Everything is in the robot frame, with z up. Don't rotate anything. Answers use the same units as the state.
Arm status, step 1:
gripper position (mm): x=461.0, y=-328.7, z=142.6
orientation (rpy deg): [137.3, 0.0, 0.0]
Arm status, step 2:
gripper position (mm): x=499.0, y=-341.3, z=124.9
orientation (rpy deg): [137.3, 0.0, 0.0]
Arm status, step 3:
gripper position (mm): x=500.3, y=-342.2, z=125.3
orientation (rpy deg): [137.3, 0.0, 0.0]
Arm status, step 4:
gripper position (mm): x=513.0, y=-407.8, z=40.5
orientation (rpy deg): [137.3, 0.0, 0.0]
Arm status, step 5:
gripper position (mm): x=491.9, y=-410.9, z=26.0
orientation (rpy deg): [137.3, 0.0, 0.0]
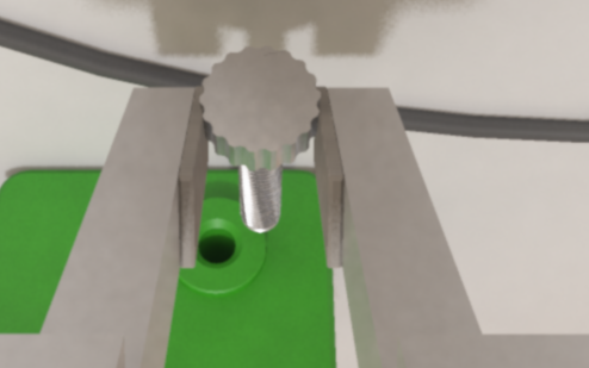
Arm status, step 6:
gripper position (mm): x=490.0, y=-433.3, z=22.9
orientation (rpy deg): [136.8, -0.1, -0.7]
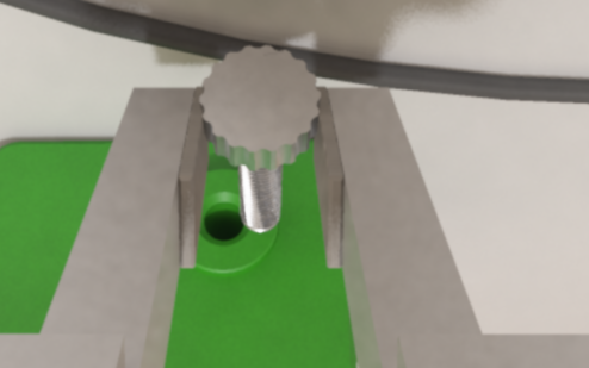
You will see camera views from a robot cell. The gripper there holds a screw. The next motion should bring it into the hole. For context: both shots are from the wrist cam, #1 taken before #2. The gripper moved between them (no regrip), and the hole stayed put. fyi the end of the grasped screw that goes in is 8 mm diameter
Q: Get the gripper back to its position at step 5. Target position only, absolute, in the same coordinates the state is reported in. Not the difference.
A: x=491.9, y=-410.9, z=26.0
